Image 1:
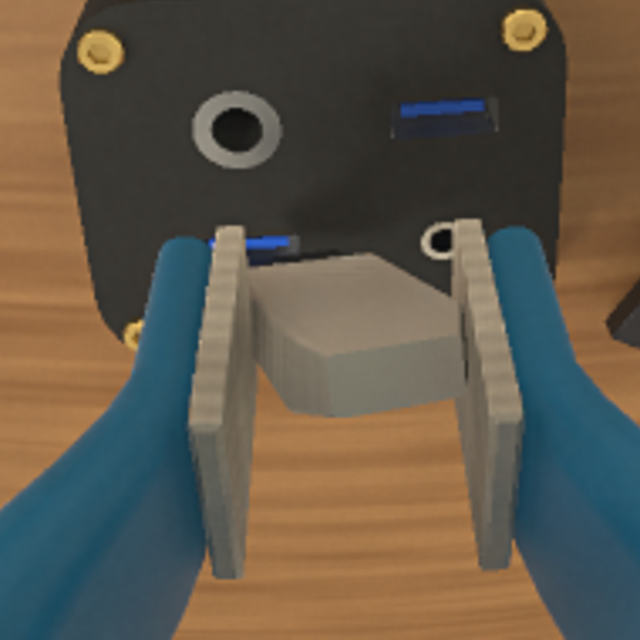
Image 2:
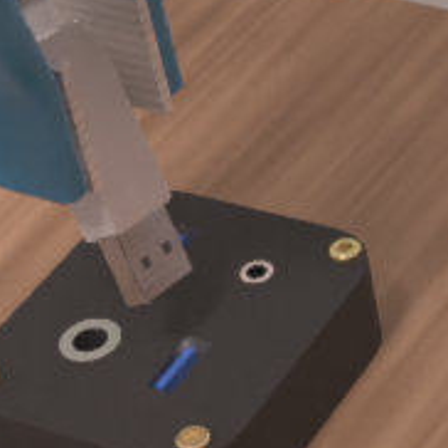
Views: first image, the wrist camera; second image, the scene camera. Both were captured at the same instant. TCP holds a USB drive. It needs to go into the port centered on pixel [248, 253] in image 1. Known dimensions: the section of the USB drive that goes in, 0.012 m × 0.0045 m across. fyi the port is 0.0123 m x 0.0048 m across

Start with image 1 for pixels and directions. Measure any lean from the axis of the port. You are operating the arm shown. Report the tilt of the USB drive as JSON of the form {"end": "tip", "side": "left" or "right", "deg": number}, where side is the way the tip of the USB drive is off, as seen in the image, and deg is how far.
{"end": "tip", "side": "left", "deg": 9}
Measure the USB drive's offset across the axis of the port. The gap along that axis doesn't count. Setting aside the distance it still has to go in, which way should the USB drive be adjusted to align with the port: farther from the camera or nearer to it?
Farther
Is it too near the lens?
Yes
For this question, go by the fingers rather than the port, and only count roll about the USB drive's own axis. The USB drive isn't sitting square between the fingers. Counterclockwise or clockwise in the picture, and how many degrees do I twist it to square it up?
Clockwise, 4°
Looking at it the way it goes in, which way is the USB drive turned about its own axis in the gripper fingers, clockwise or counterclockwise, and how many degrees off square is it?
4° counterclockwise
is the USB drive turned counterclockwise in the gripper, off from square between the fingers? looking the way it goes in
yes
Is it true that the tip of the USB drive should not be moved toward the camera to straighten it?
No
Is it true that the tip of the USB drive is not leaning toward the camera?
Yes
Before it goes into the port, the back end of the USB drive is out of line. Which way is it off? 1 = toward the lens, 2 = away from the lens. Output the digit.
1
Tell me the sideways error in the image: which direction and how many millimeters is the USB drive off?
Right, 4.4 mm
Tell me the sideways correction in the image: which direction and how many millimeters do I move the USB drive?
Left, 4.4 mm
